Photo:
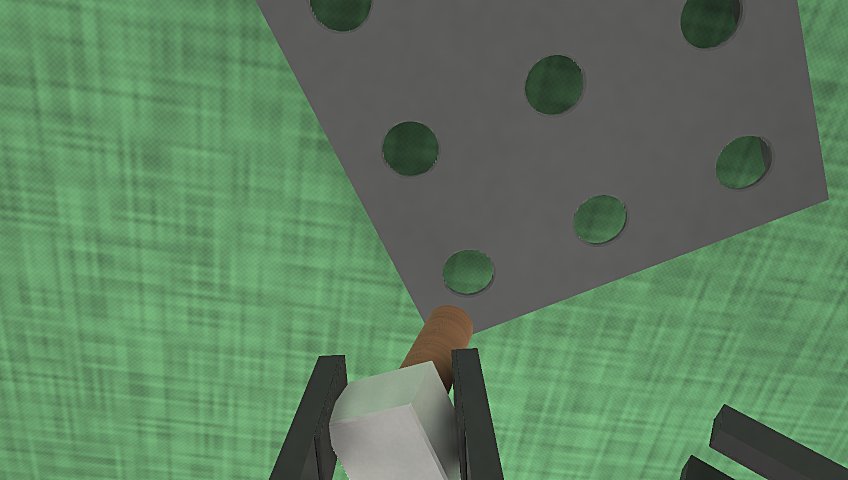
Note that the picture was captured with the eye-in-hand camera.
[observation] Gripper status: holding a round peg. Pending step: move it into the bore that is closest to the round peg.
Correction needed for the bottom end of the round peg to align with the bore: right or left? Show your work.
Leading end at (450, 326), bore at (468, 273)
Gap along the axis ≈ 17.6 mm
Pushed straight in, it lands at (447, 293)
Its miss has a component of 23.2 px left
Scale that way ≈ 3.5 px/mm
Offset = 23.2 / 3.5 = 6.6 mm
Answer: right
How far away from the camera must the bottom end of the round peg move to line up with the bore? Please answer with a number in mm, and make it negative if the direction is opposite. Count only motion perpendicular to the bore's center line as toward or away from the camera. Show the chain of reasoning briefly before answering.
Leading end at (450, 326), bore at (468, 273)
Gap along the axis ≈ 17.6 mm
Pushed straight in, it lands at (447, 293)
Its miss has a component of 16.6 px away from the camera
Scale that way ≈ 3.09 px/mm
Offset = 16.6 / 3.09 = 5.4 mm
Answer: -5.4
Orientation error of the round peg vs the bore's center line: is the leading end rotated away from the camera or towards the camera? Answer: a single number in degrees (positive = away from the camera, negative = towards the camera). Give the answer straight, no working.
6
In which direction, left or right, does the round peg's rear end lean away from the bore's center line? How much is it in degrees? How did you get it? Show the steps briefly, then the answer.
Leading end at (450, 326)
50 mm back along its center line: (386, 458)
If it were straight, that would be at (463, 478)
The difference has a component of 74.2 px left
At about 5.62 px/mm, that's 74.2 / 5.62 = 13.2 mm
Its rear end leans asin(13.2 / 50) = 15° that way, so its leading end points right
Answer: 15 degrees left
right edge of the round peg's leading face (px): (473, 326)
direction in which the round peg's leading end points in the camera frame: [0.26, -0.34, 0.90]
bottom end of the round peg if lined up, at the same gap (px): (473, 305)
